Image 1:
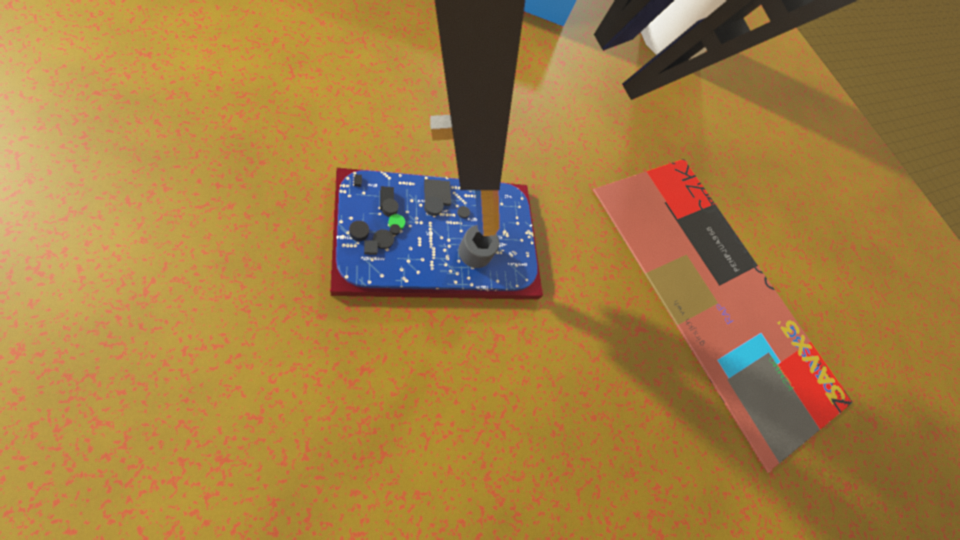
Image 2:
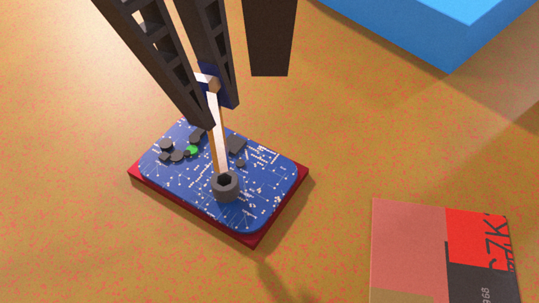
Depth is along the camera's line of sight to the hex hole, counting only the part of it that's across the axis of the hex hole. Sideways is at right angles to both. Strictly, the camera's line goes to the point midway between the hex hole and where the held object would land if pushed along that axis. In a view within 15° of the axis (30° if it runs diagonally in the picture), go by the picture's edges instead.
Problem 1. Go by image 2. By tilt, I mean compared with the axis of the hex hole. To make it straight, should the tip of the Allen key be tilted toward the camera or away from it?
The tip should be tilted 25° away from the camera.
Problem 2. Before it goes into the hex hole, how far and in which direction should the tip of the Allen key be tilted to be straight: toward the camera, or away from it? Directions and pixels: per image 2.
25° away from the camera
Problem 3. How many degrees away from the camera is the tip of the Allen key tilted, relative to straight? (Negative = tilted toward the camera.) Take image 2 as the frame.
-25°
